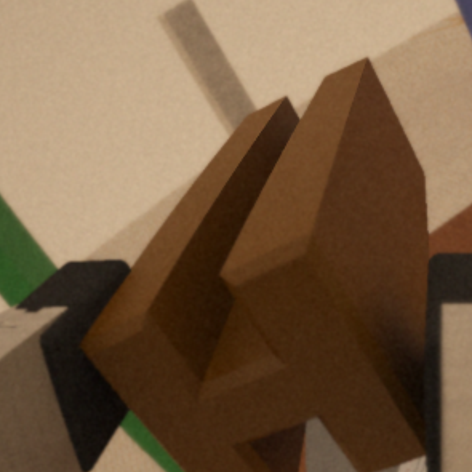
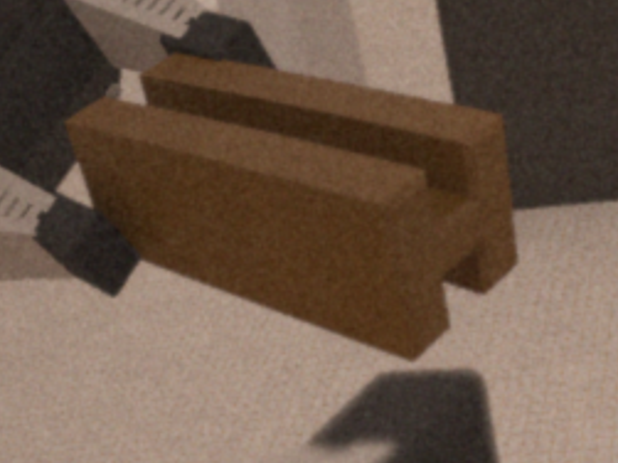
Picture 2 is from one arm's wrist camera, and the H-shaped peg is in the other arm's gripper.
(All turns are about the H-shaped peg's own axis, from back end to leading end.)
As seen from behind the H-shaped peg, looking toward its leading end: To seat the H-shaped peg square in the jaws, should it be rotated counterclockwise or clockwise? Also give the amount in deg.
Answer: Clockwise, 23°
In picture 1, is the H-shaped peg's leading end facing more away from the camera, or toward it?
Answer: Away
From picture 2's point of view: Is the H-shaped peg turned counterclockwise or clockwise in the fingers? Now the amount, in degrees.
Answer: Clockwise, 23°
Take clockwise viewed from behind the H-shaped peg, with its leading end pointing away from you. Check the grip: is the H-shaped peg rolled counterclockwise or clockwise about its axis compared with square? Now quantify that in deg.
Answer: Counterclockwise, 23°
